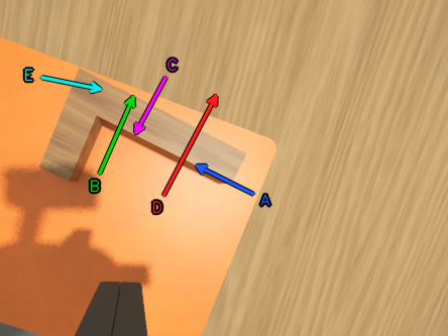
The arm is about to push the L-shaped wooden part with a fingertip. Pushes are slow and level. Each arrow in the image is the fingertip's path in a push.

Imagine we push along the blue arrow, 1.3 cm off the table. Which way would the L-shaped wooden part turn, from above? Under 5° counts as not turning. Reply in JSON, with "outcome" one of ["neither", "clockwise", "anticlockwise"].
{"outcome": "neither"}
